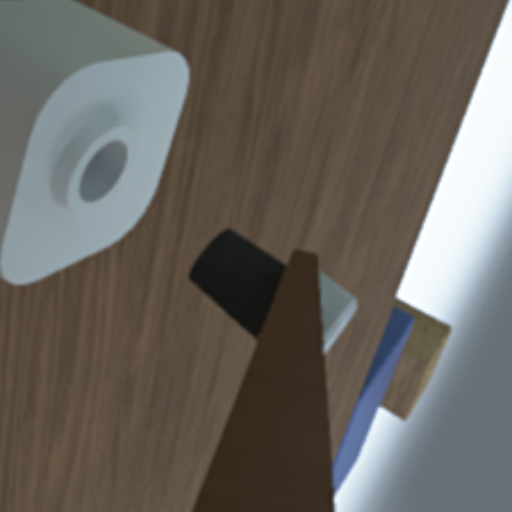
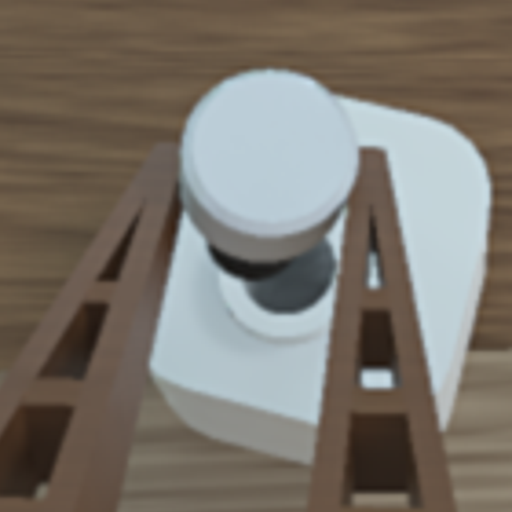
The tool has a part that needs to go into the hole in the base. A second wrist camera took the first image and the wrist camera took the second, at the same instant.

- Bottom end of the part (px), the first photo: [209, 253]
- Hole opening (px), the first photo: [104, 171]
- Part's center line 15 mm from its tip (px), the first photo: [277, 306]
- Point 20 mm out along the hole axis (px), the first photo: [191, 219]
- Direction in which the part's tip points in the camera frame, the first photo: [-0.80, -0.58, 0.14]
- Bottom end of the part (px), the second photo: [253, 234]
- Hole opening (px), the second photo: [288, 267]
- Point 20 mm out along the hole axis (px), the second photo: [273, 211]
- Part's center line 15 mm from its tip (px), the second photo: [263, 186]
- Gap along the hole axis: 28.2 mm
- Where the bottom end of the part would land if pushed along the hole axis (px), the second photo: [277, 311]
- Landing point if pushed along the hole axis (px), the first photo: [81, 181]
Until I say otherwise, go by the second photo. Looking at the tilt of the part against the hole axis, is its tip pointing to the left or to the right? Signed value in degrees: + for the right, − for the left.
-9.8
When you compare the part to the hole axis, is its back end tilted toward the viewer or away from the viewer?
Toward
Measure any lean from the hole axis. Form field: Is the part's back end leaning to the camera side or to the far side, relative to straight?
The back end leans 4.4° to the camera side.
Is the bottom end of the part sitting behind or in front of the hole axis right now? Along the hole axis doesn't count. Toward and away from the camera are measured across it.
In front
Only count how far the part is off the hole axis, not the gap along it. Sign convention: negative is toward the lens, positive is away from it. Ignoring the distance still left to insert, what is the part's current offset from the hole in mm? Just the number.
-5.4
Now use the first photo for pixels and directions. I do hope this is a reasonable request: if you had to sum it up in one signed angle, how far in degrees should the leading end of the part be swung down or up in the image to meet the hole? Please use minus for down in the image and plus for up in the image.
-8.1°
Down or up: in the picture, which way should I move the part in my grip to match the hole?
up
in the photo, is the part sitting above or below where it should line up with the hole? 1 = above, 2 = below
2
